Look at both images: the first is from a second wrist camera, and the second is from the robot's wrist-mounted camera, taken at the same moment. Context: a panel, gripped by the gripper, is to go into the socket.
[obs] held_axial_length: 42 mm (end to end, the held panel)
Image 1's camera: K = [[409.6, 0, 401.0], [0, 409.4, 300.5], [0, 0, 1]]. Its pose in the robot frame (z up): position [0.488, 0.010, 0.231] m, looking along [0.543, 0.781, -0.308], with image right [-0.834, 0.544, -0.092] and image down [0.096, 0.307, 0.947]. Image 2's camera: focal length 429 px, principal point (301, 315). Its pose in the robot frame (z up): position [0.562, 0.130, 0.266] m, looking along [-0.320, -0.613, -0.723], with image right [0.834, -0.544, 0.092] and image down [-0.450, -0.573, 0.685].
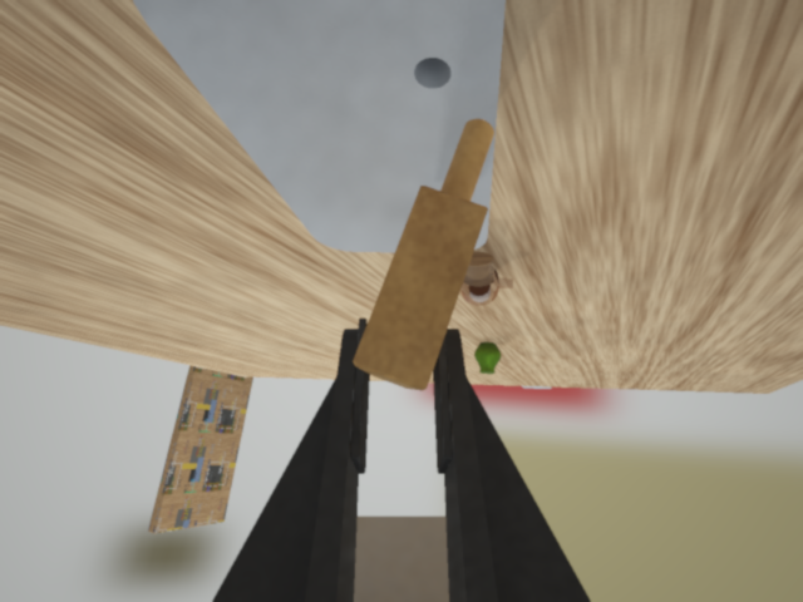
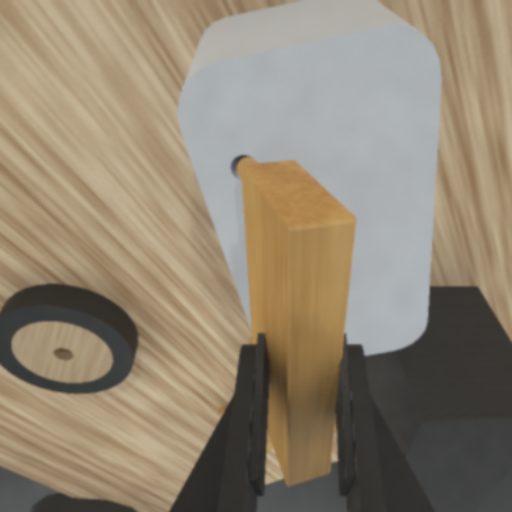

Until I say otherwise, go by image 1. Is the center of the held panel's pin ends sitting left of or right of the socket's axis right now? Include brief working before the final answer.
Leading end at (457, 195), socket at (442, 165)
Gap along the axis ≈ 6.2 mm
Pushed straight in, it lands at (458, 170)
Its miss has a component of 16.8 px right
Scale that way ≈ 4.59 px/mm
Offset = 16.8 / 4.59 = 3.7 mm
Answer: right

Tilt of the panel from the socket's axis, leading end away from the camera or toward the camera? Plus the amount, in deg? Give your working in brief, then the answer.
If it were straight, the panel would be seen about 57° from end-on
It's seen about 62° from end-on
Its tail end leans 62 - 57 = 5° away from the camera, so its leading end points toward the camera
Answer: toward, 5 deg

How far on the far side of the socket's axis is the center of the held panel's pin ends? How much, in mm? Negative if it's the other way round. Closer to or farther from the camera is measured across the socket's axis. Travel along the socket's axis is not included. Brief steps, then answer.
Image 1: leading end at (457, 195), socket at (442, 165)
Image 2: leading end at (252, 264), socket at (267, 254)
Let g be the gap along the axis, d the offset away from image 1's camera, and s the offset to the right in image 1
s ≈ 3.7 mm
In image 1 it looks 6.0 mm out along the axis: 0.8 g + 0.6 d - 0.01 s = 6.0
In image 2 it looks 2.3 mm out along the axis: 0.58 g - 0.81 d + 0.07 s = 2.3
Solving: g = 6.1 mm, d = 1.9 mm
Answer: +1.9

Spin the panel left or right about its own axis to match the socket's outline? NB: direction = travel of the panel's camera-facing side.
left

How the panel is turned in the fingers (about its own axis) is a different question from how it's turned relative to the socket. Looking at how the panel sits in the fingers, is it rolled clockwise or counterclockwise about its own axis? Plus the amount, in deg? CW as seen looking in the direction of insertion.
clockwise, 1 deg

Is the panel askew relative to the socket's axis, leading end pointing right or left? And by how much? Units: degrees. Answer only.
right, 15 deg

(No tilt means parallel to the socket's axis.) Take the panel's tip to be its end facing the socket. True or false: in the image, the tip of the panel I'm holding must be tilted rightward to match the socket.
False
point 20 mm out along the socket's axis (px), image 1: (436, 248)
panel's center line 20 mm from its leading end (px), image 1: (427, 279)
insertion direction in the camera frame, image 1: [0.09, -0.95, 0.31]
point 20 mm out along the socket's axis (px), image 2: (270, 306)
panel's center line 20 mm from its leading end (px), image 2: (276, 311)
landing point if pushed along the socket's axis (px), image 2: (252, 250)

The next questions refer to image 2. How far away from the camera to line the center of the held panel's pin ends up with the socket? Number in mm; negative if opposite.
+1.4

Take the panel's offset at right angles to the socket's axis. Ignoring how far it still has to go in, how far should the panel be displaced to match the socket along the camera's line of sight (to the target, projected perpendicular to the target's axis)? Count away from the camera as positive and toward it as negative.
+1.4 mm
